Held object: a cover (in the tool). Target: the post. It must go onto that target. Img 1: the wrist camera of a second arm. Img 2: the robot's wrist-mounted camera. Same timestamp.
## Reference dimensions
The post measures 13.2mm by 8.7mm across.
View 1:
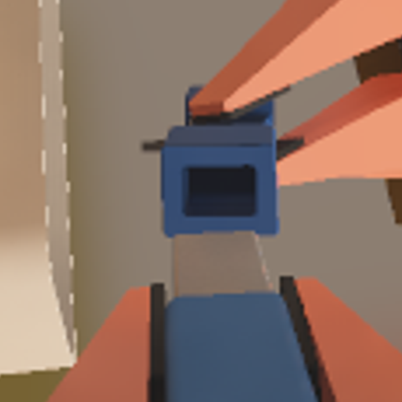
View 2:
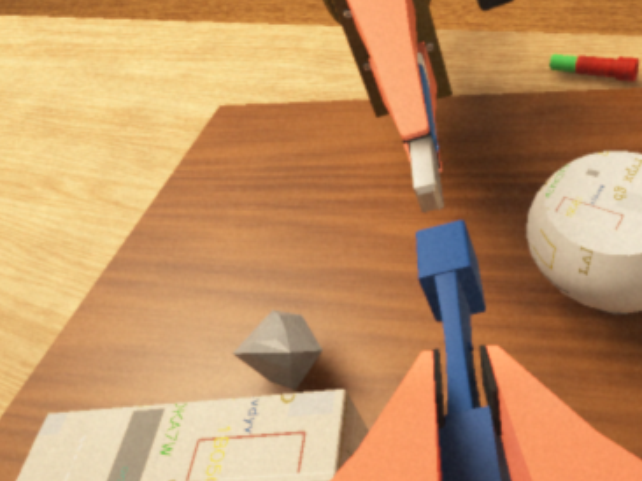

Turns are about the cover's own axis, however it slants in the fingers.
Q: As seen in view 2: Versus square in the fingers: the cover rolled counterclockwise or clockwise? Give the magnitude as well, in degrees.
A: 12° counterclockwise
